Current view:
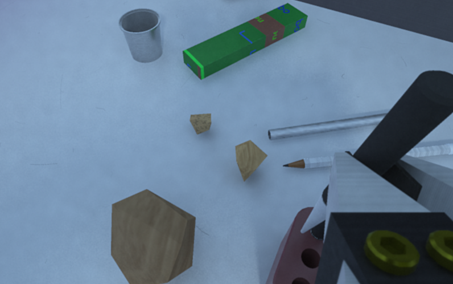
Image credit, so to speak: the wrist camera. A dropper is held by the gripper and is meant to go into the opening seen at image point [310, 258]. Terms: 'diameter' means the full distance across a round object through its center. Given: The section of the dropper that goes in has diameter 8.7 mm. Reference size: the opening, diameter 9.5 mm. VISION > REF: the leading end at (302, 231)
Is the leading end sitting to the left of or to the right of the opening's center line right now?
Left
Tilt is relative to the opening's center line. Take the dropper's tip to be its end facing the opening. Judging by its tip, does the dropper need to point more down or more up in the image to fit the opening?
down
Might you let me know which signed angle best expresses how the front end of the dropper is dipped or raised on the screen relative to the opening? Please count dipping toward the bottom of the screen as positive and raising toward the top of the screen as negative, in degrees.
-3°
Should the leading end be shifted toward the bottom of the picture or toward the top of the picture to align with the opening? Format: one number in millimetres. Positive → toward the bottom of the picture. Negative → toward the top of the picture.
9.9
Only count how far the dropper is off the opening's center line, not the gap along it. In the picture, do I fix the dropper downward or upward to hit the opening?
Fix it downward in the picture.
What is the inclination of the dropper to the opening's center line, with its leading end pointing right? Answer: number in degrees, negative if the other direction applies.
-1
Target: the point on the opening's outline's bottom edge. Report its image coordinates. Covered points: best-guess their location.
(312, 268)
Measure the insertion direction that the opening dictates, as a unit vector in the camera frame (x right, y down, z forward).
[0.03, 0.59, 0.81]
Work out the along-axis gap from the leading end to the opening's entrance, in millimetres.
9.9
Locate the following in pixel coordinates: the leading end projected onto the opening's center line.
(316, 252)
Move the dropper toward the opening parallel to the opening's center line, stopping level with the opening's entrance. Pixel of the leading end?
(298, 237)
